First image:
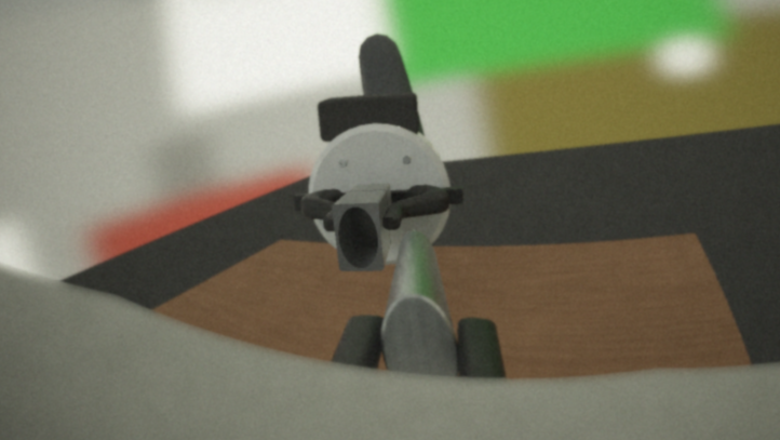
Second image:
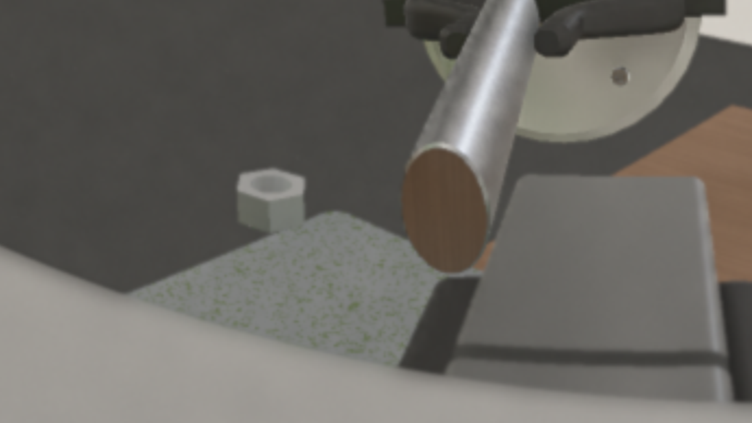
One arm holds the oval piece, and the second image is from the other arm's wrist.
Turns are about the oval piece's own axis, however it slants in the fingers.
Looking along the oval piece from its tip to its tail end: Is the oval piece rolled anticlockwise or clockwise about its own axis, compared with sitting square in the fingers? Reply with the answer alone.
clockwise
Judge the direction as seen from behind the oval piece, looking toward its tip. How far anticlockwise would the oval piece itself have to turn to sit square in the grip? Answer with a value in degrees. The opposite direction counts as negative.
-9
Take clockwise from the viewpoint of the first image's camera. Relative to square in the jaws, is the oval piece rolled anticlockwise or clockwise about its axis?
anticlockwise
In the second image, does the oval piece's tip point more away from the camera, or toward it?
toward
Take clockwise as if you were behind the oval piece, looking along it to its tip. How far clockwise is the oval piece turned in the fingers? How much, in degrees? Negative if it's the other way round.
-9
